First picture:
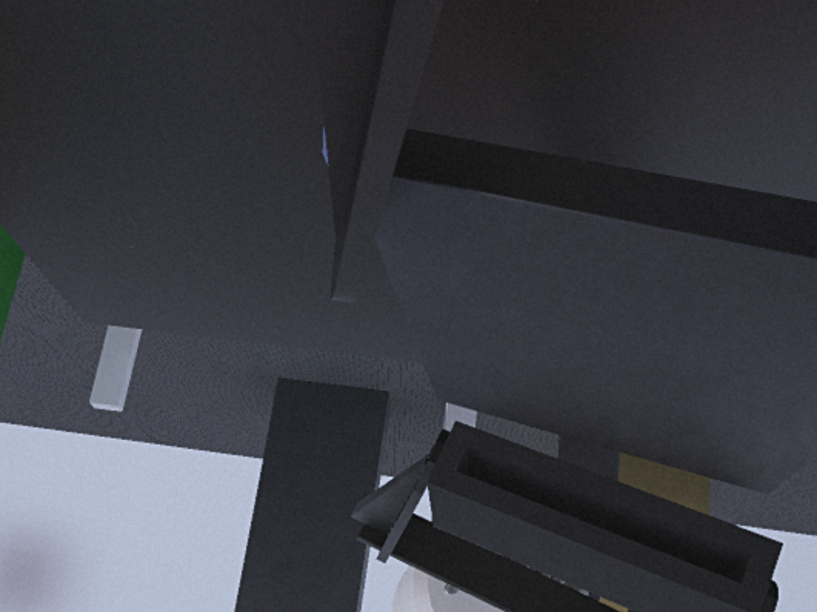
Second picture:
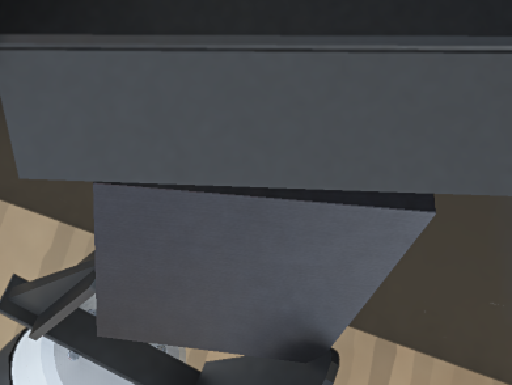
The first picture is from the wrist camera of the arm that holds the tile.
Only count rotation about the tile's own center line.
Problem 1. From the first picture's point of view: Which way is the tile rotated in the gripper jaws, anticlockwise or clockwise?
clockwise
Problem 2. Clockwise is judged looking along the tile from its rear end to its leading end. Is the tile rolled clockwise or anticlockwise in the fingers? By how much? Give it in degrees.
clockwise, 15 deg
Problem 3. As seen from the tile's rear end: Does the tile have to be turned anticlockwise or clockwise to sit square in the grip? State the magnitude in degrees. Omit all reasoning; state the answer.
anticlockwise, 15 deg
